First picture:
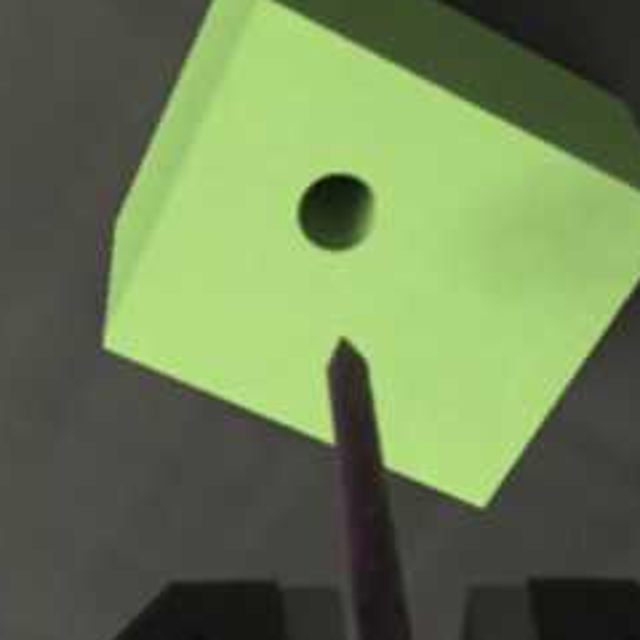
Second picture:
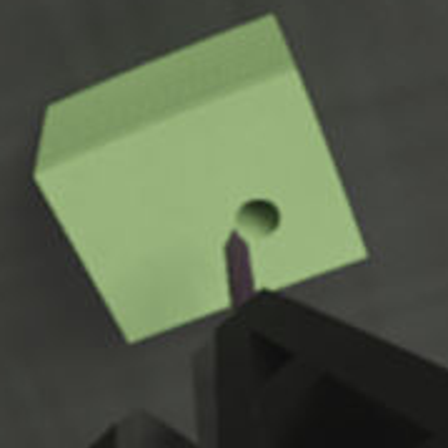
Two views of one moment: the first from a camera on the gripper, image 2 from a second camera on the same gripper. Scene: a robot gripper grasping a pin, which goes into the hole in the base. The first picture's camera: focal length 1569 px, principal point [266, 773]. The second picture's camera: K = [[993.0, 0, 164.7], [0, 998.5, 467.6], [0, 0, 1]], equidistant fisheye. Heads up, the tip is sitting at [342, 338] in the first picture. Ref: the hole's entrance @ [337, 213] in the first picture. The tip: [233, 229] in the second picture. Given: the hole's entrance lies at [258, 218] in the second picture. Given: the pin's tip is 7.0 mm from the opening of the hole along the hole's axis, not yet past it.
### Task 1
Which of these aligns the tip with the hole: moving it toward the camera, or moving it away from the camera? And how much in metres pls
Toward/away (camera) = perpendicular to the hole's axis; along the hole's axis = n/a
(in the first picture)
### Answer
0.0040 m toward

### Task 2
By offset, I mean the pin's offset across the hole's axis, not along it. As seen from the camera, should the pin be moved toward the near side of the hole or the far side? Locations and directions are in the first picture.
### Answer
near

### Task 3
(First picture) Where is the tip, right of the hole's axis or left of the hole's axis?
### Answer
left

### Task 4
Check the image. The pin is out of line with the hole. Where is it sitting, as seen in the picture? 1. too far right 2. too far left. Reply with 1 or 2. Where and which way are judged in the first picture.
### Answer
2

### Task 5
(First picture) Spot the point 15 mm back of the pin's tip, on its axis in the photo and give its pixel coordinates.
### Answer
[364, 491]

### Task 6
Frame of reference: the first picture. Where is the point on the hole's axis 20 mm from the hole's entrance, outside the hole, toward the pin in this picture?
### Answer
[363, 389]

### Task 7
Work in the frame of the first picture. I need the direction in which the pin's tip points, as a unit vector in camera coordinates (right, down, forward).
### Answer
[-0.03, -0.69, 0.72]

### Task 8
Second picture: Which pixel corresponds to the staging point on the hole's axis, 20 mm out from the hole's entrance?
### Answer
[282, 335]

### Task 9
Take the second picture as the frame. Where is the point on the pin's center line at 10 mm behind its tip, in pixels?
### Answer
[241, 288]

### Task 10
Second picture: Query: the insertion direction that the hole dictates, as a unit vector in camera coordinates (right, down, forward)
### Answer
[-0.03, -0.68, 0.73]

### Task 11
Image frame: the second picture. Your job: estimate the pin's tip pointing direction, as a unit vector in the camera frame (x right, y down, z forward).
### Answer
[-0.01, -0.67, 0.74]

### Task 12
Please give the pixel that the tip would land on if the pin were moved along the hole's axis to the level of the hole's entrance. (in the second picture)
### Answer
[227, 195]

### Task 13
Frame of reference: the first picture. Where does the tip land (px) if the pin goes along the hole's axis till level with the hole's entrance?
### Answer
[335, 281]
